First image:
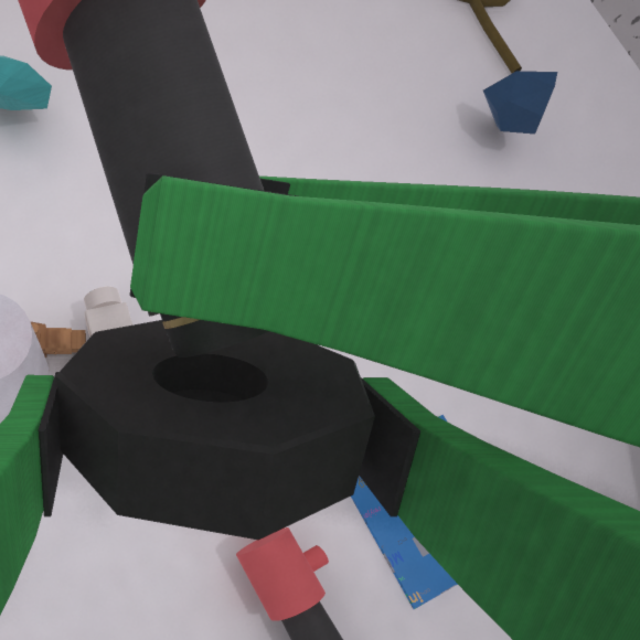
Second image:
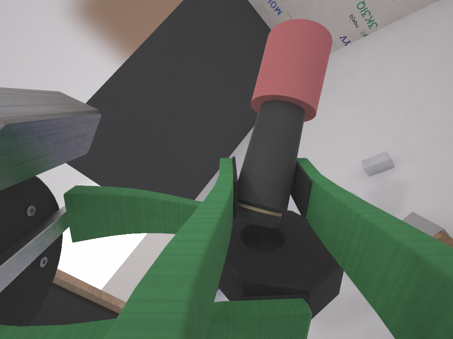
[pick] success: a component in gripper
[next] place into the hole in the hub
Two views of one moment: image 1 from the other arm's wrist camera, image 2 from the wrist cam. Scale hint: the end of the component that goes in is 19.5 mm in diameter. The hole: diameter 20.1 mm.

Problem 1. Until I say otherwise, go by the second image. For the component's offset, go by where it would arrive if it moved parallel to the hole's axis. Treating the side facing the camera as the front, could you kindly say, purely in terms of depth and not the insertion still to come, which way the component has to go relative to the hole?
Toward the back
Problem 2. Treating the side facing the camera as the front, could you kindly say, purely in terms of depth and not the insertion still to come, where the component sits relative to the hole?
In front of it
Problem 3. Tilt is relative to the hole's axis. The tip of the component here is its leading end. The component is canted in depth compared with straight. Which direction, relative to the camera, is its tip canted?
Toward the camera
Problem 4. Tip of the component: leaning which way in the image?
Left
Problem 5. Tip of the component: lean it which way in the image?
Right
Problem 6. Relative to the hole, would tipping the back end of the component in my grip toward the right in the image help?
No
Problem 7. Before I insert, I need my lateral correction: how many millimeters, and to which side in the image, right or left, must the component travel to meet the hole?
3.5 mm, right
